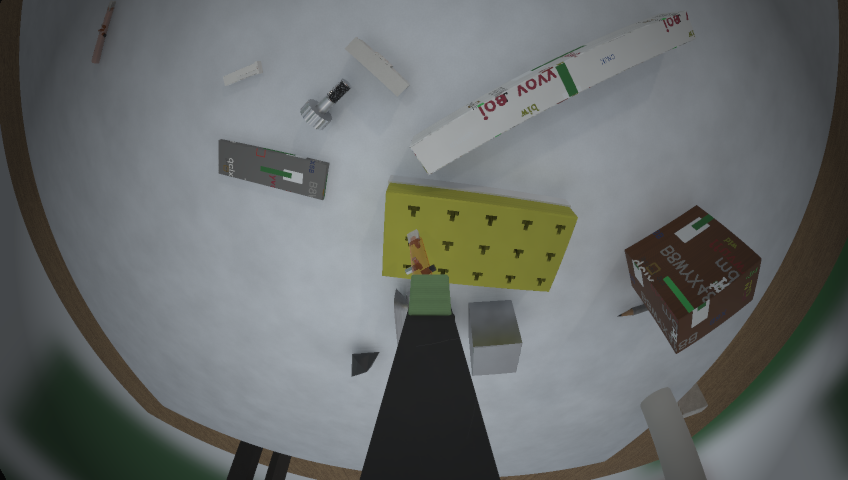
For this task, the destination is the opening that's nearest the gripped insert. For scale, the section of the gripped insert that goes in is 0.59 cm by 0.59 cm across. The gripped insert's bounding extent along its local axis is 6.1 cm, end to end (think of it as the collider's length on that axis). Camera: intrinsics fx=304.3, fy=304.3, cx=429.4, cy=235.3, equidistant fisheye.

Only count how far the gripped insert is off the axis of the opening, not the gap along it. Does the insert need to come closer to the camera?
Yes.
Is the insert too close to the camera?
No.
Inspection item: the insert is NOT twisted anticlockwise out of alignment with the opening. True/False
False
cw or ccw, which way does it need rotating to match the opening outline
cw
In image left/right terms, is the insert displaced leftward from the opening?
No
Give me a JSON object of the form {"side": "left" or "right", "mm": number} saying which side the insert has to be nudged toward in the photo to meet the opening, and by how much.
{"side": "left", "mm": 2}
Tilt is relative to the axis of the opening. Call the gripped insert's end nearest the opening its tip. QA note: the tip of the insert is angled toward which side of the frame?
Left
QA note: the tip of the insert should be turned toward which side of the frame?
Right
